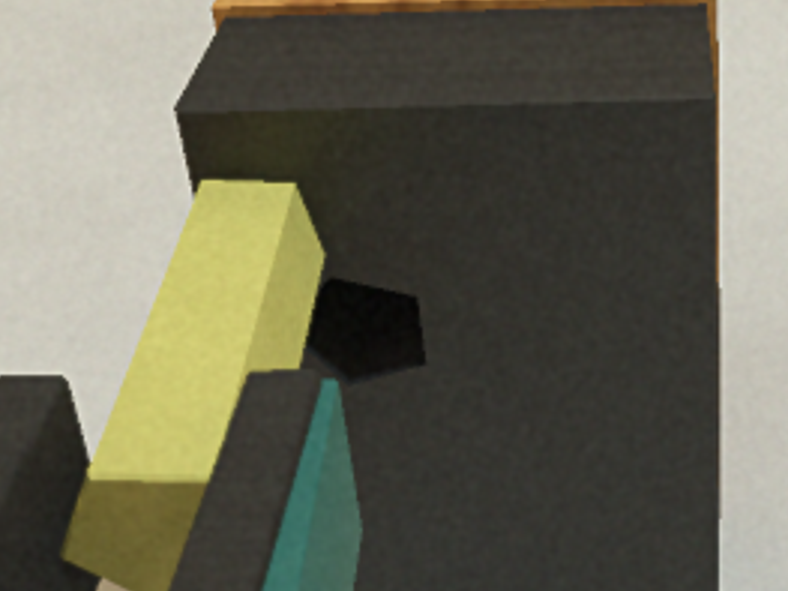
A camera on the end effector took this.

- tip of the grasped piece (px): [251, 231]
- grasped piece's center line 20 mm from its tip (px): [207, 371]

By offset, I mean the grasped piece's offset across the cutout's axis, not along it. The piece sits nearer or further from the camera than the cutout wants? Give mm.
Nearer, 9.3 mm.

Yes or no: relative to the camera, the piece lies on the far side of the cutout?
No
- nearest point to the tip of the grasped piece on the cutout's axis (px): [361, 335]
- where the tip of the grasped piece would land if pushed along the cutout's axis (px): [252, 228]

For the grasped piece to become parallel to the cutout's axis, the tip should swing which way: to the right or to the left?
right

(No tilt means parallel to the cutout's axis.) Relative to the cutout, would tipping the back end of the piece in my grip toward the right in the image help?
No
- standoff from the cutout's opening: 0.5 mm
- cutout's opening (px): [362, 332]

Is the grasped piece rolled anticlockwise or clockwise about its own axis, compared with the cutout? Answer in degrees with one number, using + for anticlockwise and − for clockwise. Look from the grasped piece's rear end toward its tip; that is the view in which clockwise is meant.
11
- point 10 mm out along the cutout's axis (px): [343, 402]

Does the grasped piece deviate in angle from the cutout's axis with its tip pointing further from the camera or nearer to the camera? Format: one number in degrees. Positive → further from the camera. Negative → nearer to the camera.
2
